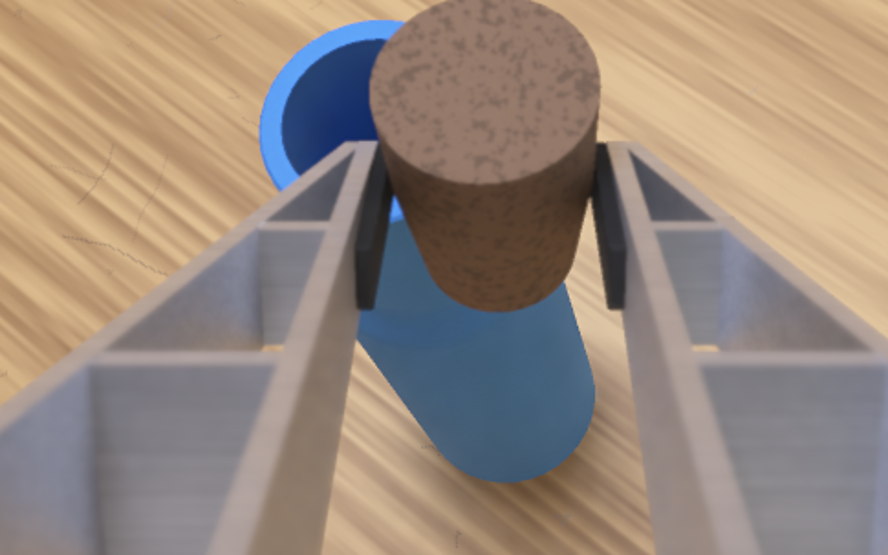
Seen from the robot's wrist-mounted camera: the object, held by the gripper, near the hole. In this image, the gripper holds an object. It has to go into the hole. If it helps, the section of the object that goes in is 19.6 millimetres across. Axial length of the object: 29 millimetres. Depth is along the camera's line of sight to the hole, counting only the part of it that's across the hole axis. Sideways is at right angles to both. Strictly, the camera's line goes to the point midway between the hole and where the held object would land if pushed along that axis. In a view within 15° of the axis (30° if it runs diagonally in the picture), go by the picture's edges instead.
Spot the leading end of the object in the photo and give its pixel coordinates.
[499, 244]

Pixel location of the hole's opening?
[369, 118]

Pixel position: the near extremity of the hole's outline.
[402, 193]

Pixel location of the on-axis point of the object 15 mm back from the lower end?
[492, 167]

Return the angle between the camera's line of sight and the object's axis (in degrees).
29.7

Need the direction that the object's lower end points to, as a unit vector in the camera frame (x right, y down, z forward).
[0.05, 0.54, 0.84]

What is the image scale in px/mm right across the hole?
8.9

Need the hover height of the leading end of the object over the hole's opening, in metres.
0.004

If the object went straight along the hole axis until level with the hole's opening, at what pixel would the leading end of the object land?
[504, 257]

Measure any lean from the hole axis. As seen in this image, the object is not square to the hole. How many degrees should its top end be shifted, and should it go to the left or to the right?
8.3 degrees, to the left

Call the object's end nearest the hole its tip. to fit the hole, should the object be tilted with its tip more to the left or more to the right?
right

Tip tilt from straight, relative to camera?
5.8° toward the camera.

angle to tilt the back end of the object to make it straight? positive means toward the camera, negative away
+5.8°

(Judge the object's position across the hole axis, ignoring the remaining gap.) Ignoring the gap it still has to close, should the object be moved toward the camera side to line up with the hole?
No
